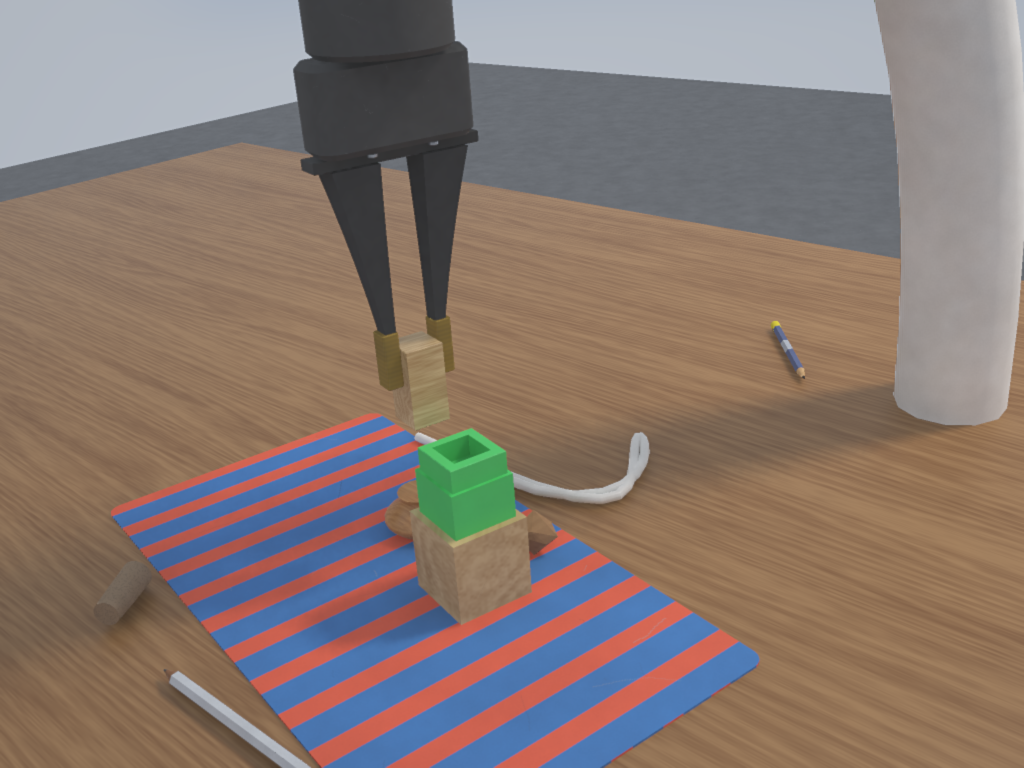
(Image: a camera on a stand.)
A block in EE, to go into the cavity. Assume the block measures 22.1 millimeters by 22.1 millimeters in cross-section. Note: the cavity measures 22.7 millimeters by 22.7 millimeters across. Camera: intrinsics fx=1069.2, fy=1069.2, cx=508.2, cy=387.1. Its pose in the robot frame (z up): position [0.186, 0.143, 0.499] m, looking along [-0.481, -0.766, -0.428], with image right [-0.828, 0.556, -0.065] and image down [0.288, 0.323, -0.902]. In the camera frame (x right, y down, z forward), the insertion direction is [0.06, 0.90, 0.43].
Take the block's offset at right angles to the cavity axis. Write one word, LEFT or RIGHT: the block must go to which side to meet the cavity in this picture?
RIGHT

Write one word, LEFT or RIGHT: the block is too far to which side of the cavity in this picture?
LEFT

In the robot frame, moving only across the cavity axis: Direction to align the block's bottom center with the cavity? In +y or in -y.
+y

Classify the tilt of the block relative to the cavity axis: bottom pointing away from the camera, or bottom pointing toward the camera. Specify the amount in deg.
0.0°

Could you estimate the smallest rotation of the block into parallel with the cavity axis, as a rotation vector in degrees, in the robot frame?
[0, 0, 0]

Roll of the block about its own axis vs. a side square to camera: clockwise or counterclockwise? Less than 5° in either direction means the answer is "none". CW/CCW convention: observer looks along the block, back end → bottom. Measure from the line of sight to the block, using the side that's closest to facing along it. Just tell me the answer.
Counterclockwise

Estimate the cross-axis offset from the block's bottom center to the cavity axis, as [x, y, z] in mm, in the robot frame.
[0.7, 42.1, 0.0]

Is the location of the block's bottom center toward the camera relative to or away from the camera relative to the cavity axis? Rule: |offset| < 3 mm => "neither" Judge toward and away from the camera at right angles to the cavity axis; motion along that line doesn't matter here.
Away

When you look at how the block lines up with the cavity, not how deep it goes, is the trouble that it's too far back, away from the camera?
Yes

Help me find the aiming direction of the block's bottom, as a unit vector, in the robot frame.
[0.00, 0.00, -1.00]

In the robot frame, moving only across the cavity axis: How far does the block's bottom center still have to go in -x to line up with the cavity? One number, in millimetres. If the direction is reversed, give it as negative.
-1

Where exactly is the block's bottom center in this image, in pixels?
(422, 418)

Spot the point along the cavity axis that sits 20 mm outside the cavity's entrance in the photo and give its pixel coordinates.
(458, 415)

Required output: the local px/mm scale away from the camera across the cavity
0.9

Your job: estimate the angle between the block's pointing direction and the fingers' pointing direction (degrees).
0.0°

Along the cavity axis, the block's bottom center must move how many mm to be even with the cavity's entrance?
2 mm

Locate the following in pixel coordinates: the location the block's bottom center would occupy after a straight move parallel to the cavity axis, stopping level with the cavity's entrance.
(423, 420)

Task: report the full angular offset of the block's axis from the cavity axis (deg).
0.0°
